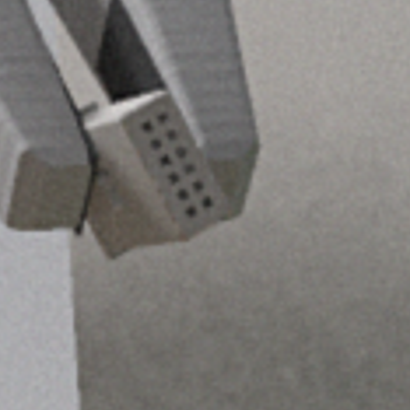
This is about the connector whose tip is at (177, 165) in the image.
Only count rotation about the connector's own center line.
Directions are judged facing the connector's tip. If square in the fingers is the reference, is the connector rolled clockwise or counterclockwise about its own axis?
Counterclockwise
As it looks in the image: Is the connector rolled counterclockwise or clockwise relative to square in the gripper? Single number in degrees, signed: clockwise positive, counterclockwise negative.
-26
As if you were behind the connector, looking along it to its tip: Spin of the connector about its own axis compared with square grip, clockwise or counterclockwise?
Clockwise
